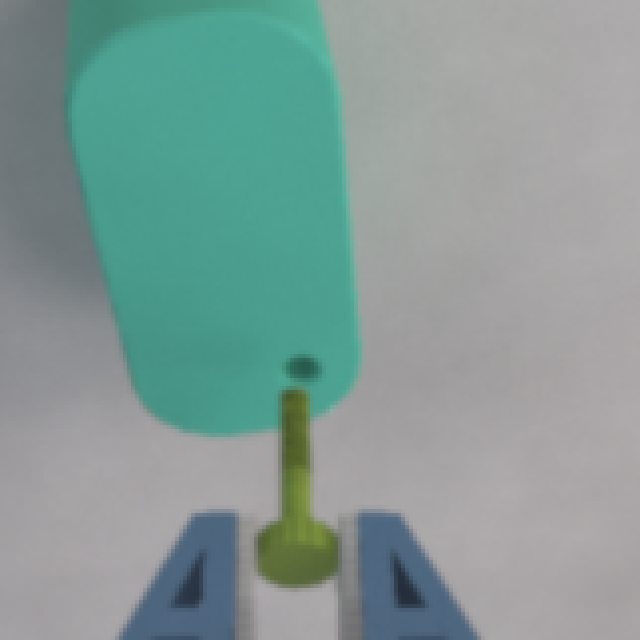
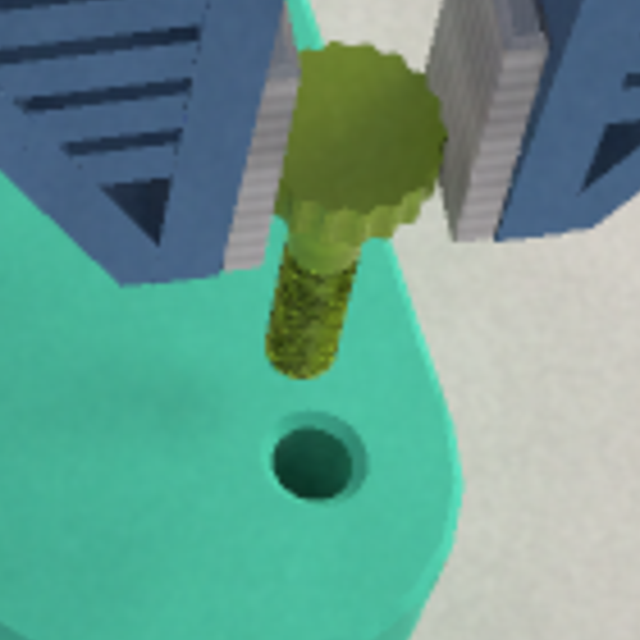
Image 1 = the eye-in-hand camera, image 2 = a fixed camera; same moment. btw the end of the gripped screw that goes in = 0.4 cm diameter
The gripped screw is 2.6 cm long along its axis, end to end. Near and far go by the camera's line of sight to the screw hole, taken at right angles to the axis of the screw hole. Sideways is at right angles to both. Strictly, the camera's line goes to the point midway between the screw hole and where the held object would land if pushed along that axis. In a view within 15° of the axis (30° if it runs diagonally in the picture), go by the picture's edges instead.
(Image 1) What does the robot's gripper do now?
Swing the gripped screw's tail end 5° right, pivoting on its leading end. Shift the gripped screw 1 mm right and 3 mm away from the camera. Then guide it straight in.
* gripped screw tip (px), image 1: [294, 396]
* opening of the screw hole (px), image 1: [300, 371]
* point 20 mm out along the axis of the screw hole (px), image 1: [317, 486]
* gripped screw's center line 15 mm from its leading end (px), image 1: [296, 489]
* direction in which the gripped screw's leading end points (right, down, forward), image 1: [0.00, -0.72, 0.70]
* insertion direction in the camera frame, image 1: [-0.09, -0.69, 0.72]
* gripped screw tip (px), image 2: [300, 348]
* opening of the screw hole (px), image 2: [314, 458]
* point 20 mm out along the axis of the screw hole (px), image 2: [384, 285]
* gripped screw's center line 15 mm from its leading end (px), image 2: [327, 225]
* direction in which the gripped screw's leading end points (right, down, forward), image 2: [0.03, 0.43, 0.90]
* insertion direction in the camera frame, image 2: [-0.06, 0.48, 0.88]
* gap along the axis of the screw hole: 7 mm
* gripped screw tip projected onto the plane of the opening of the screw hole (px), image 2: [276, 410]
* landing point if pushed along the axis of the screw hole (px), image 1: [288, 355]
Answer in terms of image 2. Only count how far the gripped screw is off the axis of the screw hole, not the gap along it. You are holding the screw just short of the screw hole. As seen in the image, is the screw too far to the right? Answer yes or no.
No
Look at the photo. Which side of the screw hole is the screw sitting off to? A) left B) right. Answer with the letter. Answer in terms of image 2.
A
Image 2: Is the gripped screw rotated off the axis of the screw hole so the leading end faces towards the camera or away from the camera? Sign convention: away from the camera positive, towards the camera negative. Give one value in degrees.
5
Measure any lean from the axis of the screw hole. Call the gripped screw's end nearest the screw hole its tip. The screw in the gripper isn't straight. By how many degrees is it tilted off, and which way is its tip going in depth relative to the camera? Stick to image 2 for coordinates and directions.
5°, tip away from the camera
